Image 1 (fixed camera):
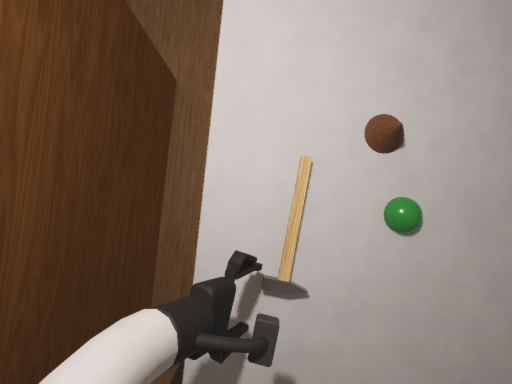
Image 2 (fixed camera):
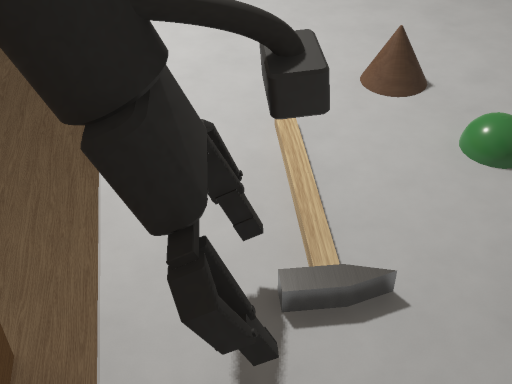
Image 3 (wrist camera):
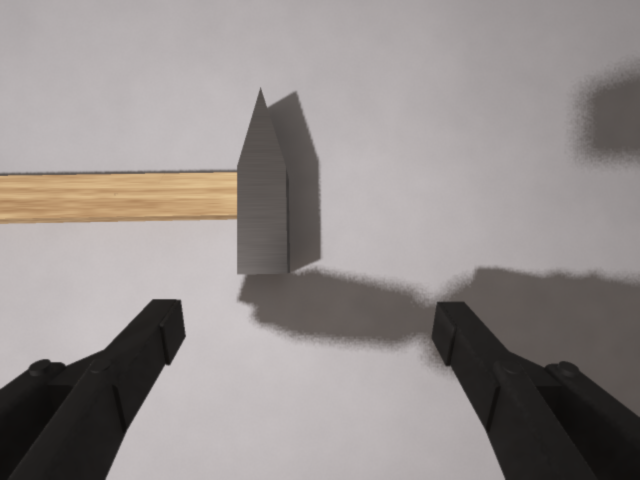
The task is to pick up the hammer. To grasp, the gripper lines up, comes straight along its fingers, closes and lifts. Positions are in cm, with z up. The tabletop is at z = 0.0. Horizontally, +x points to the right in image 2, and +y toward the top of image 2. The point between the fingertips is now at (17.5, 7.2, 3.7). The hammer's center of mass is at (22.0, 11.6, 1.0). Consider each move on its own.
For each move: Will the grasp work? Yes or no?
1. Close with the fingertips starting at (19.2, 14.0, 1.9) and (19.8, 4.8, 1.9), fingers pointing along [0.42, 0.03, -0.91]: Yes
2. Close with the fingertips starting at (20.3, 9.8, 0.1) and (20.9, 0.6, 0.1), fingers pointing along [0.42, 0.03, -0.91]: No
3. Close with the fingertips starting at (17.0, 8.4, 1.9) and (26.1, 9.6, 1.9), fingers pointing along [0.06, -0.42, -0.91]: No
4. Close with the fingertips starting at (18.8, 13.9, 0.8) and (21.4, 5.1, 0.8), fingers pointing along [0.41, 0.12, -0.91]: Yes
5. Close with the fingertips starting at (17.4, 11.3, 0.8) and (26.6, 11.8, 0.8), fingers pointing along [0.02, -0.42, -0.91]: Yes
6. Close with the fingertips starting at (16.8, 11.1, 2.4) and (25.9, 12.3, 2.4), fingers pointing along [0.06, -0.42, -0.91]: No
